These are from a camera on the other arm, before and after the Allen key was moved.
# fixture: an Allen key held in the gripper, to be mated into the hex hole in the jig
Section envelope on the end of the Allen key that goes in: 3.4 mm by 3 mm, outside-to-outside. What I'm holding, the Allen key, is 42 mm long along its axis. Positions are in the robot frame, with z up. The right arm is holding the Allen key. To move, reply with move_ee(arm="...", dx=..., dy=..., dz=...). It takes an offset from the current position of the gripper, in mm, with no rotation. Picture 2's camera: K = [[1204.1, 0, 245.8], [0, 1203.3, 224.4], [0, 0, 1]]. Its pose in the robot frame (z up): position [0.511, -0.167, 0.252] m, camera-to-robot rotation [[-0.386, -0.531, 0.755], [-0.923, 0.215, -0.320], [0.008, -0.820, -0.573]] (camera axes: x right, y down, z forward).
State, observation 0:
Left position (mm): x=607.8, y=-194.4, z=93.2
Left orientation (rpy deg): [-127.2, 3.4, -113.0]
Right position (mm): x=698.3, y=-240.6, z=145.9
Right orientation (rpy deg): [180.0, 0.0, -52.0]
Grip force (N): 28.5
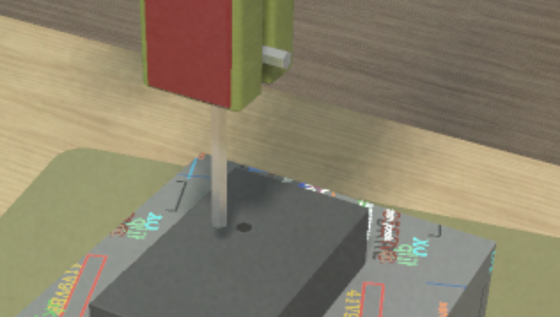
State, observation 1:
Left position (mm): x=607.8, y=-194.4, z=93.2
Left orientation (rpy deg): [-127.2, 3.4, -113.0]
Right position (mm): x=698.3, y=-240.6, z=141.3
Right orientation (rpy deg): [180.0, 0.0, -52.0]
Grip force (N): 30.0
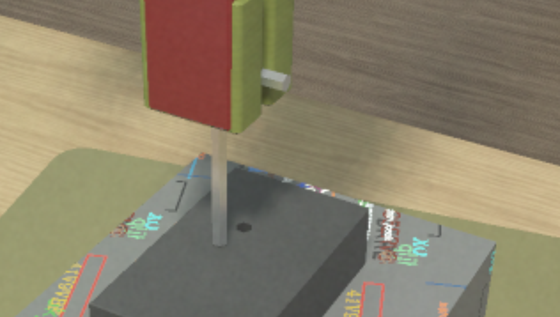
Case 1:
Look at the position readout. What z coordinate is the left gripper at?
93.2
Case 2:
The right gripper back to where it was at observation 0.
move_ee(arm="right", dx=0.0, dy=0.0, dz=4.6)
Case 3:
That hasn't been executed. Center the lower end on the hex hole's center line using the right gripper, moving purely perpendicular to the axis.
move_ee(arm="right", dx=3.6, dy=-6.9, dz=0.0)
